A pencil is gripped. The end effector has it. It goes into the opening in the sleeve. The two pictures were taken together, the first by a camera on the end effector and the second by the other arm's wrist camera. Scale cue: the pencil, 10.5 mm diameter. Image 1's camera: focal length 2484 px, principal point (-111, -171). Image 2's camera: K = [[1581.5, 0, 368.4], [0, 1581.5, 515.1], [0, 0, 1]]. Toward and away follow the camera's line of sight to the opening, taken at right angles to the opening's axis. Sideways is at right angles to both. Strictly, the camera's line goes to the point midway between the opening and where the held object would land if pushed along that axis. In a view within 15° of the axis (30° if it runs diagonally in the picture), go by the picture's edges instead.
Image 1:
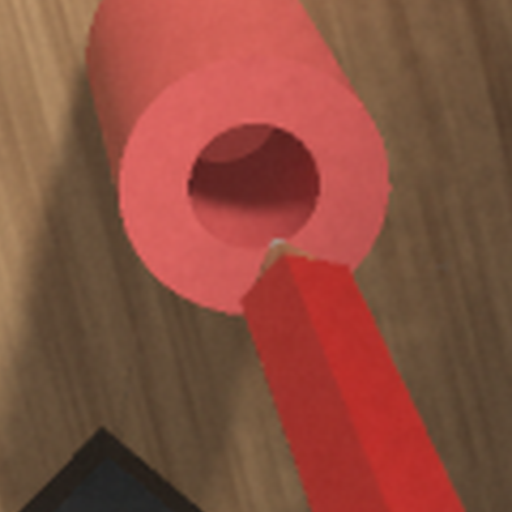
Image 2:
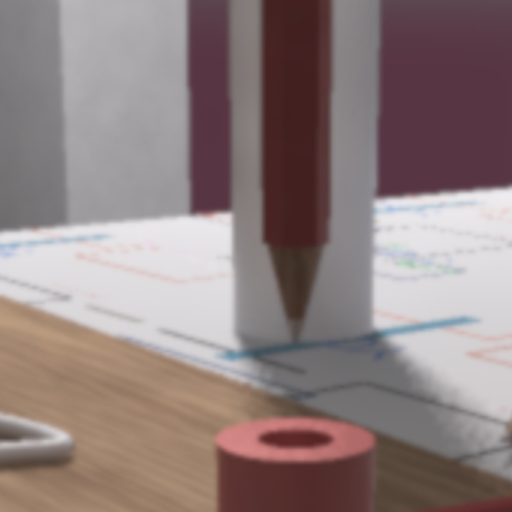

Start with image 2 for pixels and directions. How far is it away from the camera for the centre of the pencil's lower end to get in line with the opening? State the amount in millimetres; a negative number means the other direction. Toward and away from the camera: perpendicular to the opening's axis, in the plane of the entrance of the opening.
0.2
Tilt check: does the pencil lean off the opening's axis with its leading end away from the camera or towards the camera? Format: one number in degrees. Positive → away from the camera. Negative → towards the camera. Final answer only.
0
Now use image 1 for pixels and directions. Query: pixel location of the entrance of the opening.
(254, 186)
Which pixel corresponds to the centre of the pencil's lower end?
(276, 244)
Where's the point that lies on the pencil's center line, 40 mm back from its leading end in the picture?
(355, 442)
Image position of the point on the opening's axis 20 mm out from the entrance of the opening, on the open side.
(285, 262)
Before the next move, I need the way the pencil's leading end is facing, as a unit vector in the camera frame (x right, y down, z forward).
[0.01, -0.19, 0.98]
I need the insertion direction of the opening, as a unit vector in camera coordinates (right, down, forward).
[0.01, -0.18, 0.98]
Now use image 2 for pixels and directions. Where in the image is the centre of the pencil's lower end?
(295, 342)
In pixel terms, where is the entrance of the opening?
(295, 438)
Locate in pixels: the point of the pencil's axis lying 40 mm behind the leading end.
(296, 73)
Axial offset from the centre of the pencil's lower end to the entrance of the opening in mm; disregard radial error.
15.4 mm
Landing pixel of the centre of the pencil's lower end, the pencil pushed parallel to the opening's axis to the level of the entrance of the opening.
(294, 439)
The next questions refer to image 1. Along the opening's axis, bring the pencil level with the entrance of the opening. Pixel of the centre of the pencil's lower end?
(252, 187)
